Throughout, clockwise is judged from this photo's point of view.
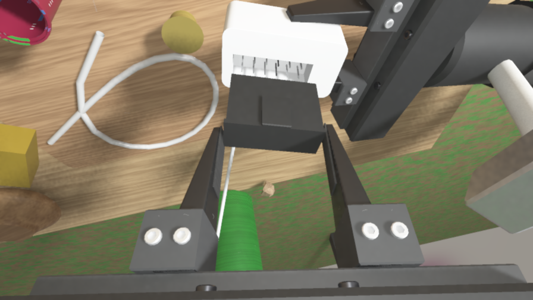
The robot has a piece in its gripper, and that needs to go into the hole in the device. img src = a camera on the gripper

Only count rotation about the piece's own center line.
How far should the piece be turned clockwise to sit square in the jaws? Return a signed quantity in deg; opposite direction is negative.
-10
